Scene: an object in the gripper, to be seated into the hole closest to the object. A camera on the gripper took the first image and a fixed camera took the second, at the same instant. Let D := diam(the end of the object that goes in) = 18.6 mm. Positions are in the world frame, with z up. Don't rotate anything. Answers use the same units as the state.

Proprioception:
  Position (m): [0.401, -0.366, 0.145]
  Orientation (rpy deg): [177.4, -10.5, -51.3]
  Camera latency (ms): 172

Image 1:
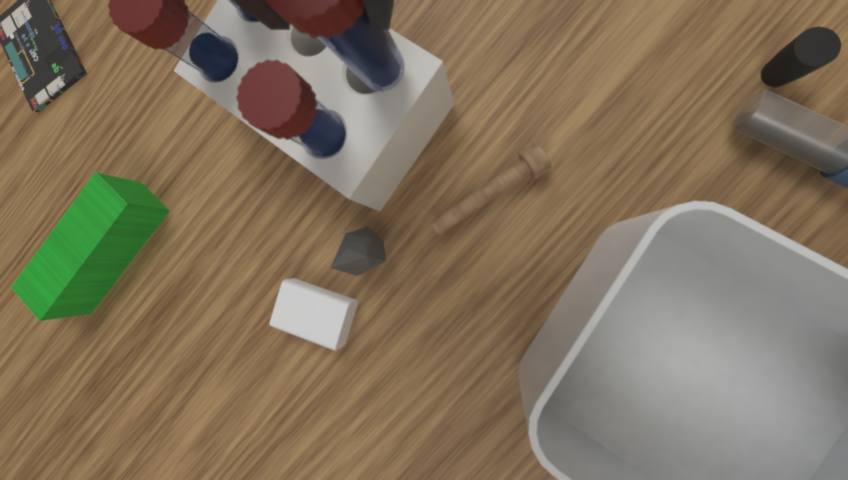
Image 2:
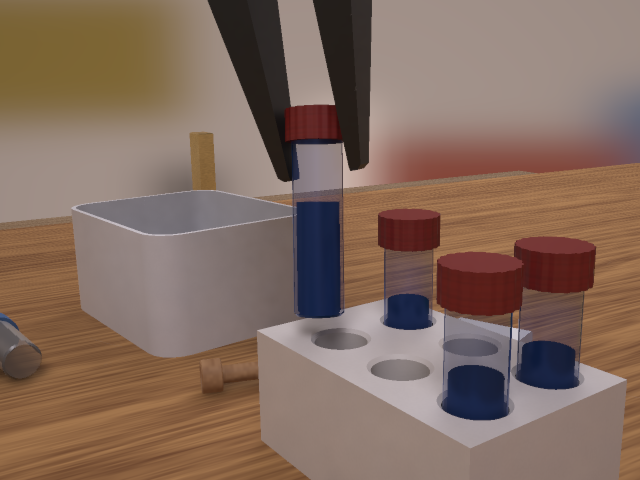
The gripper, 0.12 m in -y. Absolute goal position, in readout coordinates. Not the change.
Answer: [0.401, -0.486, 0.145]

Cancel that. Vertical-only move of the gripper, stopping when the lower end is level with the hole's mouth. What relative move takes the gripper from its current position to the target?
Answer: [0.000, 0.000, -0.007]
